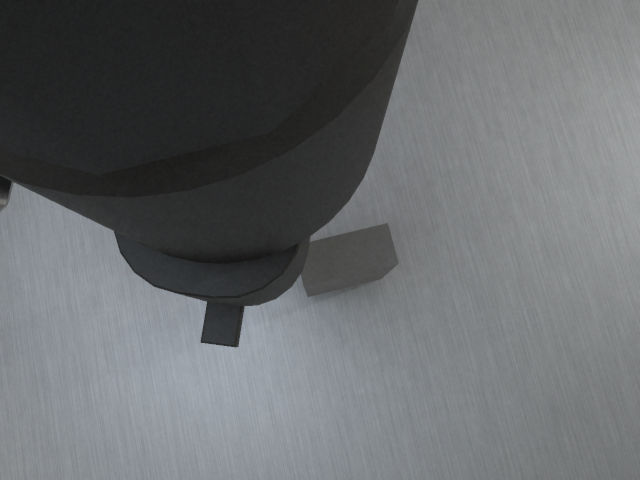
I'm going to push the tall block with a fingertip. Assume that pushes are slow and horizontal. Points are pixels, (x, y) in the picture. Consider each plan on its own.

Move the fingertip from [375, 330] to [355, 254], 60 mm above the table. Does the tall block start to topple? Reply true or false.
true

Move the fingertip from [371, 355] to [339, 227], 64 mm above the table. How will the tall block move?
It starts to tip over.
